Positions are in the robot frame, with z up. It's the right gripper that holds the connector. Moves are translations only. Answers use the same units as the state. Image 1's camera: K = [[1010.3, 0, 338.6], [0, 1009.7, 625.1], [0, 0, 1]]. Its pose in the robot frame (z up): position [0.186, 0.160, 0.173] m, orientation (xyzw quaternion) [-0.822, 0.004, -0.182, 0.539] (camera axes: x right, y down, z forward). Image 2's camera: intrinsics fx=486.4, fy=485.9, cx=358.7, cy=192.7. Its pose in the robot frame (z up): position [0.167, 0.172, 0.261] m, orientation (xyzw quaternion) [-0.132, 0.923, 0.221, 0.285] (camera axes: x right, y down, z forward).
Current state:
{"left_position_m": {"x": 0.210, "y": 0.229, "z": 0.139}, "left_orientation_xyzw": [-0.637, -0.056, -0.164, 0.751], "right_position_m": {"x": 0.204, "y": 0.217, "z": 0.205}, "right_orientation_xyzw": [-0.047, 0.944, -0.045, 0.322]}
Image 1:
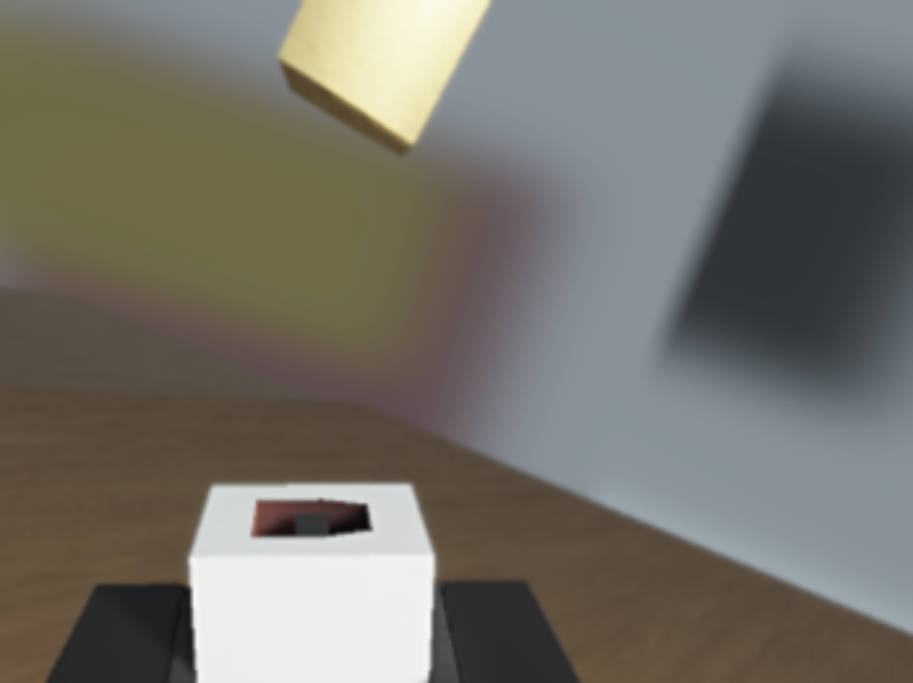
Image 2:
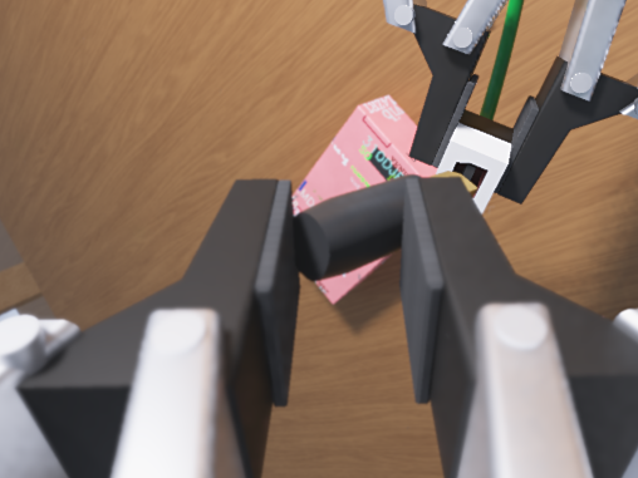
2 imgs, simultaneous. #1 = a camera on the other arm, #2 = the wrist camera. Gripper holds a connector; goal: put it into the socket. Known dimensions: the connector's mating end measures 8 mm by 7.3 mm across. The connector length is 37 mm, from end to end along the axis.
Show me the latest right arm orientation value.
[-0.047, 0.944, -0.045, 0.322]
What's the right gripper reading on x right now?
0.204
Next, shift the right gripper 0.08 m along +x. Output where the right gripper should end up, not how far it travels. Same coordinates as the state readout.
{"x": 0.284, "y": 0.217, "z": 0.205}
